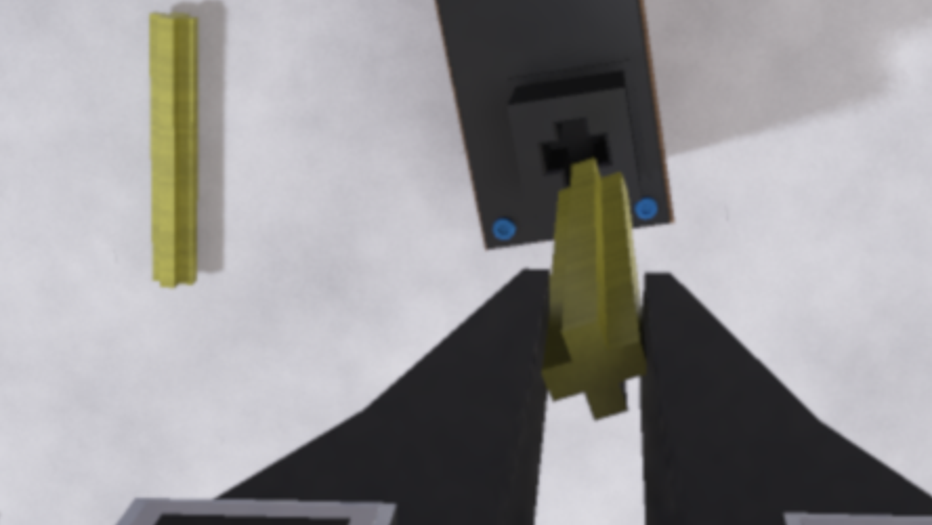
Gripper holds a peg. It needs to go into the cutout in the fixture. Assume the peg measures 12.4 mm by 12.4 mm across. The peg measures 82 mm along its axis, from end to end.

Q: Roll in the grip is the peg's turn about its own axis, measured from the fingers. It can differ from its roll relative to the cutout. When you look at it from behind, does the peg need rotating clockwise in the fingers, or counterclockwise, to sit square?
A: clockwise

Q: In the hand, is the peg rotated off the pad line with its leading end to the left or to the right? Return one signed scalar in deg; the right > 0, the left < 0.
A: -1

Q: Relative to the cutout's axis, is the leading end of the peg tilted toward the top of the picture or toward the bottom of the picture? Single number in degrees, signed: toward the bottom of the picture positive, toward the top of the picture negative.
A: +1

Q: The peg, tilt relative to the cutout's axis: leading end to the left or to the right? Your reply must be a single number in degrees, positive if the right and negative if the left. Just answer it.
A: -1

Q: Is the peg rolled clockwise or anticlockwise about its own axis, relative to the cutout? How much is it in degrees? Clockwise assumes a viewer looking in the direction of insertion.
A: anticlockwise, 9°

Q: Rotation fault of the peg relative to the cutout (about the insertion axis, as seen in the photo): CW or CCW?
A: CCW

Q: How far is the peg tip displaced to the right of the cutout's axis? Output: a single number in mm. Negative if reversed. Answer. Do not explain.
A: +4

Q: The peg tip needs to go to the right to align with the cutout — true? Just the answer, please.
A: no

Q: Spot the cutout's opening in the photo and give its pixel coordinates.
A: (575, 154)

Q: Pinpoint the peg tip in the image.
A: (593, 191)

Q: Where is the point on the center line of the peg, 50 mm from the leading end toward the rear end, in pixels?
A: (594, 281)

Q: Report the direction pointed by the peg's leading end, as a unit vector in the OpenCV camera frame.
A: [-0.02, -0.32, 0.95]

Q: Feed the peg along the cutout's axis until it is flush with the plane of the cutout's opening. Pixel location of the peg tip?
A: (595, 154)

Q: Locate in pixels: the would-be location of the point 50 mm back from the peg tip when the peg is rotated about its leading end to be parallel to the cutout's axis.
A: (587, 285)
